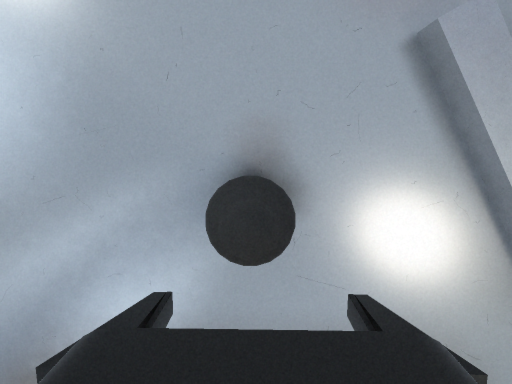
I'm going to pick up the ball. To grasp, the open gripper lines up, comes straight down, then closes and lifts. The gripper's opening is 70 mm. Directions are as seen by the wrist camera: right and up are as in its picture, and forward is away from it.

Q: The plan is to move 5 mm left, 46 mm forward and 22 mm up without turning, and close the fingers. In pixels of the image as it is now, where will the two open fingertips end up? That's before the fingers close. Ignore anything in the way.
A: [185, 232] and [312, 233]

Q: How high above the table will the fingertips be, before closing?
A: 62 mm

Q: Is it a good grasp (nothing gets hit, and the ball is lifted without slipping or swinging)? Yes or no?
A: No

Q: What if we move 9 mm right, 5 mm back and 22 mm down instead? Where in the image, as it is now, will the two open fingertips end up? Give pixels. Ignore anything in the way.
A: [192, 363] and [373, 366]

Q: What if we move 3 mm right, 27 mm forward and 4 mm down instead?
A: [193, 291] and [336, 293]

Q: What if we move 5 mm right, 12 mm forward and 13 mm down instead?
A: [191, 322] and [349, 325]

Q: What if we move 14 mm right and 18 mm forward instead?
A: [213, 288] and [365, 290]

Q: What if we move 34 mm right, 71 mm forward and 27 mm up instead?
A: [256, 219] and [367, 220]

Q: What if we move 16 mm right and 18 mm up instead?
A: [211, 258] and [386, 260]
